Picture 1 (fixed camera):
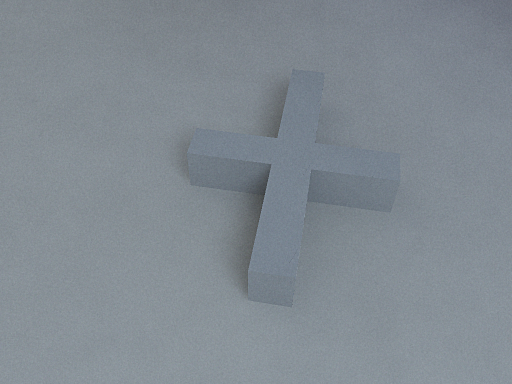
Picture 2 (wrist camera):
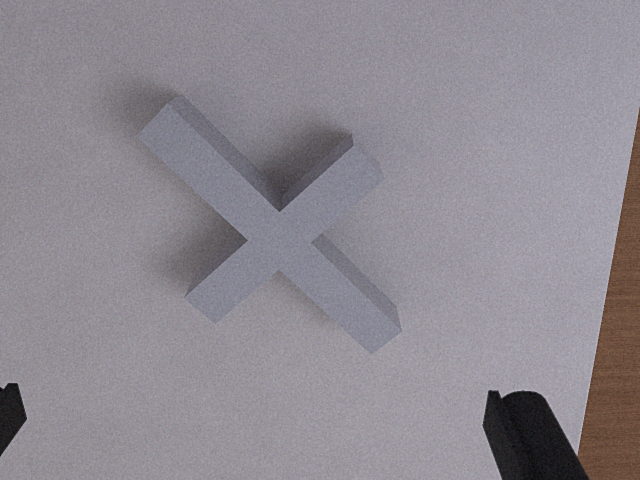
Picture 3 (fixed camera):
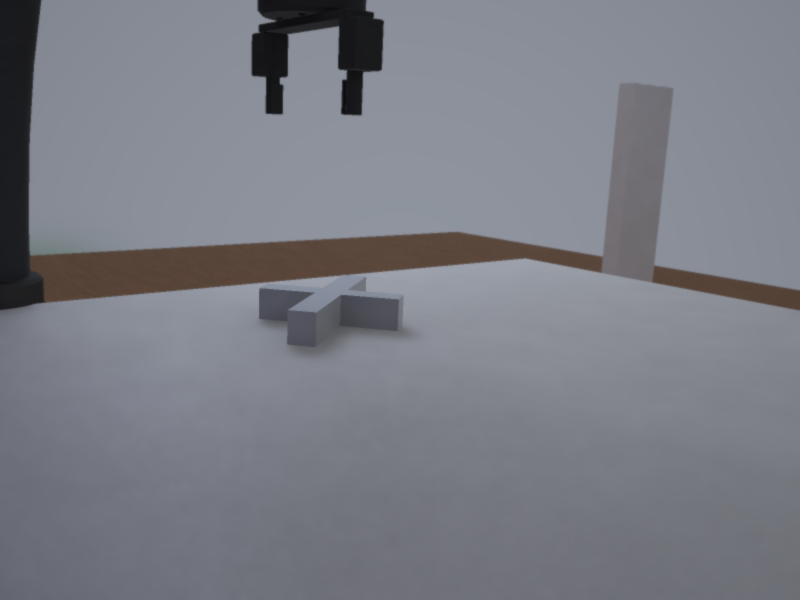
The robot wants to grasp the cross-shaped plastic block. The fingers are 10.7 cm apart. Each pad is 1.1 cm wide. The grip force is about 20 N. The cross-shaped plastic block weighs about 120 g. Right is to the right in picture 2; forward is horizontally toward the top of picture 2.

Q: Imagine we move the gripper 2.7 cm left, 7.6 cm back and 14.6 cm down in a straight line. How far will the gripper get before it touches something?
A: About 15.8 cm
